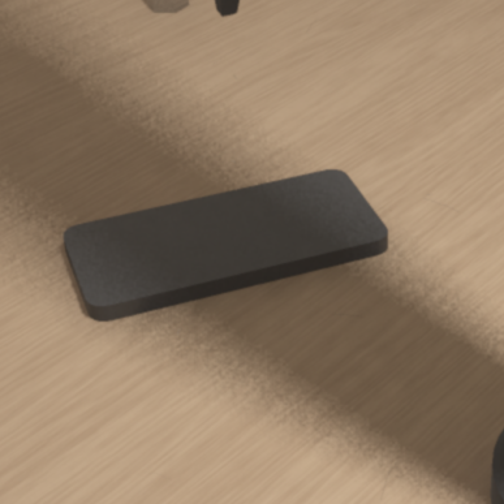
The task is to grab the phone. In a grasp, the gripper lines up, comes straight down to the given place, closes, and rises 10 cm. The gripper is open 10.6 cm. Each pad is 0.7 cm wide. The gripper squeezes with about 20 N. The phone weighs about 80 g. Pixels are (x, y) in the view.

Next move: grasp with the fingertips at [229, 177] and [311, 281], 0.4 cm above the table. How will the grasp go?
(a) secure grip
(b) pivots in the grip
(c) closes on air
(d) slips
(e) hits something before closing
a
